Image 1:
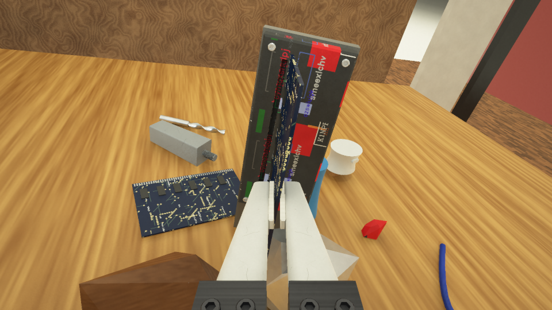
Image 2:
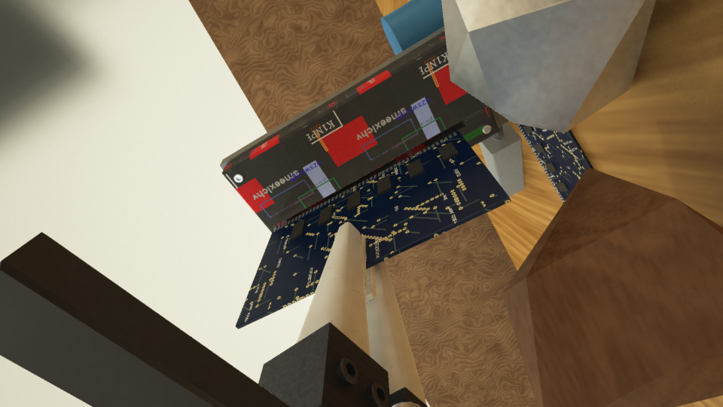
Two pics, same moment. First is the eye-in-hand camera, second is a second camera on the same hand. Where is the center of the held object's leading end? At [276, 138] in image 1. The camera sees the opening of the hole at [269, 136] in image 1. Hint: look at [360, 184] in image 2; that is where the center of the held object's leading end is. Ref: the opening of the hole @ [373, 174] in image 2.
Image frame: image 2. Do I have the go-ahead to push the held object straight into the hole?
No. Swing the held object's tail end 7.1° to the right and 3.5° further from the camera, pivoting on its leading end. Shift the held object 7.1 mm to the right and 3.4 mm further from the camera. Then slide it straight in.
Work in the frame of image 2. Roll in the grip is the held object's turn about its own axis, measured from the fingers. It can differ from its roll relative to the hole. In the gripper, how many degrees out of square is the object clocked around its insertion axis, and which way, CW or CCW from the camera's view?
9.4° CW
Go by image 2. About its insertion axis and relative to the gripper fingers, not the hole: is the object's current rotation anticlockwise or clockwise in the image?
clockwise
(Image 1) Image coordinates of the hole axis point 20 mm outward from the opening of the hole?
[265, 152]
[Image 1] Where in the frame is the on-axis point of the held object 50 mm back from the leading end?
[277, 185]
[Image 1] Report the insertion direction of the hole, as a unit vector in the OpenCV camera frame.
[0.10, -0.54, 0.84]
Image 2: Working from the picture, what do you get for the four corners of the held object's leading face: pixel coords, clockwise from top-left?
[277, 226], [452, 133], [454, 136], [279, 228]
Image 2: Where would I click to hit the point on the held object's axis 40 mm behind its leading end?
[360, 230]
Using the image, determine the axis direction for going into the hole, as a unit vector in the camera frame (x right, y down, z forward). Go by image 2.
[-0.14, -0.47, 0.87]
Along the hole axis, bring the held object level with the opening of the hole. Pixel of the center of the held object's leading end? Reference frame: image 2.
[357, 173]
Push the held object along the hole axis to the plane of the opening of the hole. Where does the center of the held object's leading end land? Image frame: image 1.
[278, 128]
